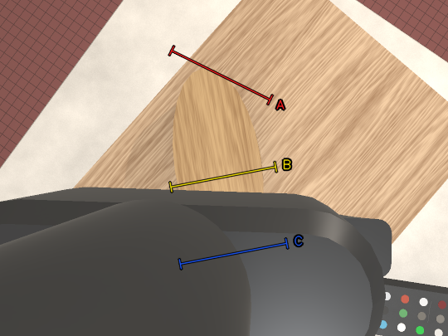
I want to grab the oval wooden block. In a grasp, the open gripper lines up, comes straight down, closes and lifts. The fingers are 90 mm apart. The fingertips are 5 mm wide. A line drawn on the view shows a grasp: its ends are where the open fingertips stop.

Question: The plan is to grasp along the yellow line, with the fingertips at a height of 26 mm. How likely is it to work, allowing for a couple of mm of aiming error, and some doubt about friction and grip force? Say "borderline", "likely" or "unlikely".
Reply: likely
